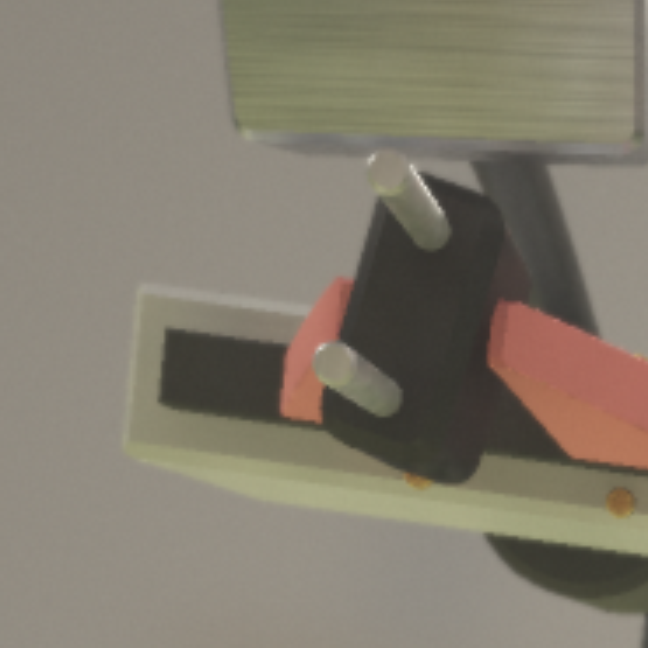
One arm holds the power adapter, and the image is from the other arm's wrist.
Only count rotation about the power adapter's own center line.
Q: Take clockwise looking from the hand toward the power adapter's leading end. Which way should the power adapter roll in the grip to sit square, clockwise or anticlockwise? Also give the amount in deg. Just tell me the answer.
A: clockwise, 10 deg
